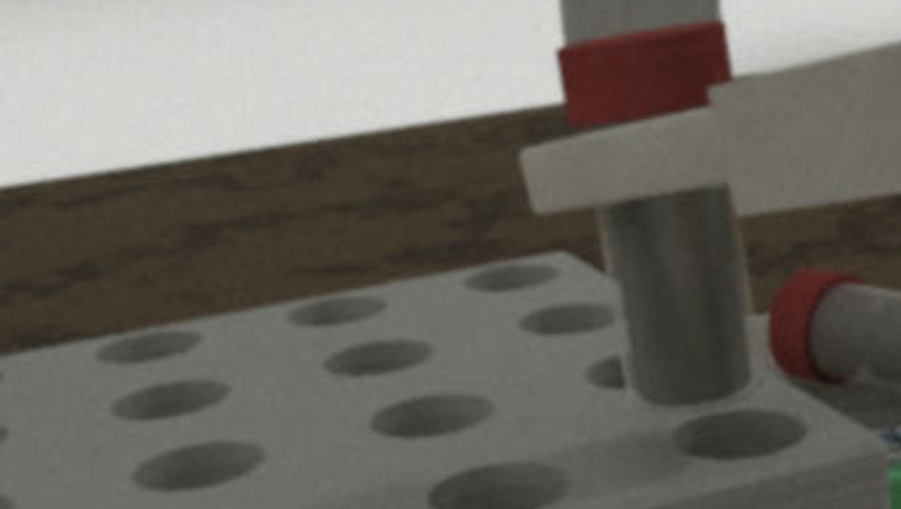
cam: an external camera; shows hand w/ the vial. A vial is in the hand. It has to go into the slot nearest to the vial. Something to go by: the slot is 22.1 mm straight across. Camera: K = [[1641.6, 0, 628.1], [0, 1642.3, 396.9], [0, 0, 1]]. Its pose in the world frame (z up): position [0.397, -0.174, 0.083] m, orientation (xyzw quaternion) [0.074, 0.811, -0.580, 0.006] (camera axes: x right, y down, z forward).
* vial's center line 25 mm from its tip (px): [672, 240]
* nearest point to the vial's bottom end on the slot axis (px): [734, 389]
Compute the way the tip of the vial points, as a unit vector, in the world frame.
[-0.06, 0.08, -1.00]
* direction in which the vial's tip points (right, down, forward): [0.16, 0.95, 0.26]
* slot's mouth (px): [738, 433]
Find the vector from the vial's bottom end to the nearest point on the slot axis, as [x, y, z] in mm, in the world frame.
[-6.2, -0.5, 0.0]
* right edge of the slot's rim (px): [807, 428]
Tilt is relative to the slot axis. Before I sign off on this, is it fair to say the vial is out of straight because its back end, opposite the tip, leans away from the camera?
Yes
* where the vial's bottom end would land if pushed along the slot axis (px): [700, 440]
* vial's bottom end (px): [696, 395]
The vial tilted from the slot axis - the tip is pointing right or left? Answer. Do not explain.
right
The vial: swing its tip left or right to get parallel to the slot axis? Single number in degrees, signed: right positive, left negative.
-3.9
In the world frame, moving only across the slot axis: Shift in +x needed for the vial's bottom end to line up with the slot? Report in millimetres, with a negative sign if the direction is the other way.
-6.2
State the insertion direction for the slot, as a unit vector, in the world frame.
[0.00, 0.00, -1.00]
